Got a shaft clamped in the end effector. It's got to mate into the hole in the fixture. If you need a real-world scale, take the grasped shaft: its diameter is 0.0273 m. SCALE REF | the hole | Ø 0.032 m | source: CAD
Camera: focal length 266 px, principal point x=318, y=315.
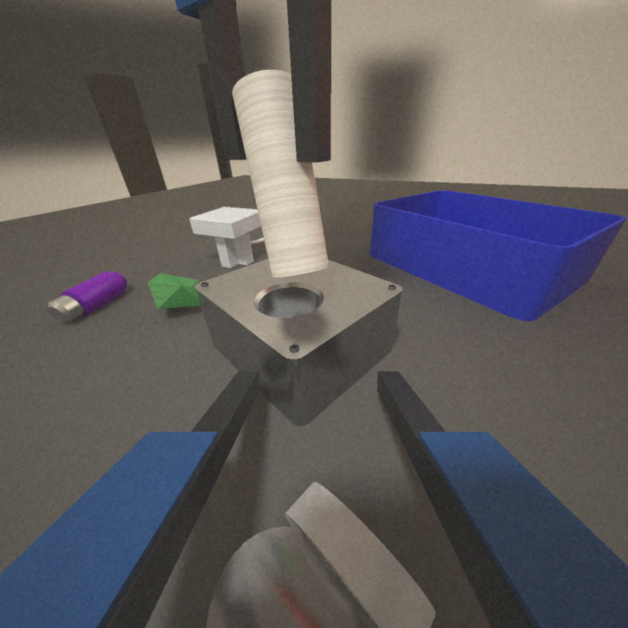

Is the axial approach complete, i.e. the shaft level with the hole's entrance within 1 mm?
no
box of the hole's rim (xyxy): [257, 283, 319, 315]
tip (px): x=300, y=271
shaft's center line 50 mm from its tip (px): x=278, y=154
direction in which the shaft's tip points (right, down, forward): [0.17, 0.95, 0.26]
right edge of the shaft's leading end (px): x=328, y=265

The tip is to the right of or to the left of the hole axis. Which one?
right

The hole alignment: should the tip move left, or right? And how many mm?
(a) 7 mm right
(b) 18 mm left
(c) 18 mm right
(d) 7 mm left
d
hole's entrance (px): x=289, y=298
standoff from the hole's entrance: 16 mm
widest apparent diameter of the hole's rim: 62 px
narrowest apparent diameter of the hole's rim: 31 px
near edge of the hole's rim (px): x=289, y=315
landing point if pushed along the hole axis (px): x=302, y=299

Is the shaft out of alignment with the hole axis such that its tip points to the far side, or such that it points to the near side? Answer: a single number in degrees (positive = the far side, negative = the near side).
-19

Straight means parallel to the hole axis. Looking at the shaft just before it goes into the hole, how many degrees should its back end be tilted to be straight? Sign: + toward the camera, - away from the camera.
+19°
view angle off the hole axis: 60 degrees
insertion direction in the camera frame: [0.02, 0.83, 0.56]

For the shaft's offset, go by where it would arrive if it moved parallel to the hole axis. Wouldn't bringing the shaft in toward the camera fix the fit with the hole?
No

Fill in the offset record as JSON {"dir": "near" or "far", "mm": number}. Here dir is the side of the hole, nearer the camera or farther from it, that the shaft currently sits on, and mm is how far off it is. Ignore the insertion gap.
{"dir": "near", "mm": 2}

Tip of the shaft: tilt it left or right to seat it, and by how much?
Left by 6°

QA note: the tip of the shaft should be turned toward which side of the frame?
Left
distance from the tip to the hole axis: 7 mm
